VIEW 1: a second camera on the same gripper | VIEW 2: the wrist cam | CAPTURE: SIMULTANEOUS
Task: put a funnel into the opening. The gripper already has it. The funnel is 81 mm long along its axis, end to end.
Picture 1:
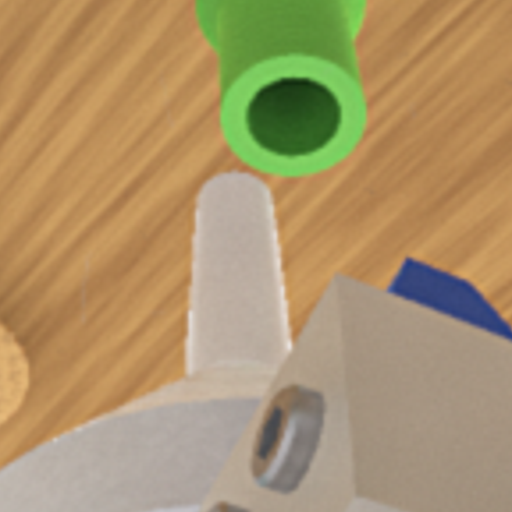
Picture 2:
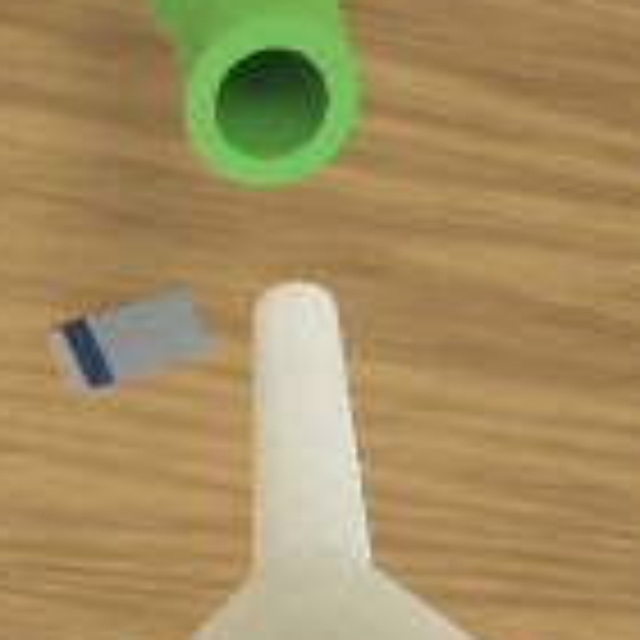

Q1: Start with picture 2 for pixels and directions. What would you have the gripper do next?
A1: Swing the funnel's back end 4° right, pivoting on its tip. Move the funnel 1.7 mm right and 9.1 mm toward the camera. Then slide it straight in.
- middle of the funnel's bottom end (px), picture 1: [234, 204]
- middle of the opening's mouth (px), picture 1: [293, 117]
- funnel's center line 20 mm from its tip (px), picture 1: [237, 299]
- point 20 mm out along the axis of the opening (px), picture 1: [303, 202]
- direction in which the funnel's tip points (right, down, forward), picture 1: [-0.02, -0.72, 0.70]
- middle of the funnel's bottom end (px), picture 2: [295, 317]
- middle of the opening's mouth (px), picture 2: [271, 105]
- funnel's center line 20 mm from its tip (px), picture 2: [304, 450]
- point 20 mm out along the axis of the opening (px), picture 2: [291, 208]
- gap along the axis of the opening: 25.5 mm
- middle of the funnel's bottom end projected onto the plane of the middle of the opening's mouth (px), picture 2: [270, 181]
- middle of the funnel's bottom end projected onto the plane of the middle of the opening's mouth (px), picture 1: [229, 94]
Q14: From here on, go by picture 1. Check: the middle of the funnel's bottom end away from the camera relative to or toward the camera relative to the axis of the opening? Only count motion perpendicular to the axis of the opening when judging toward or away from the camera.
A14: toward
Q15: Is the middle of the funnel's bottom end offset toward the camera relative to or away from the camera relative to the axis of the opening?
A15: toward
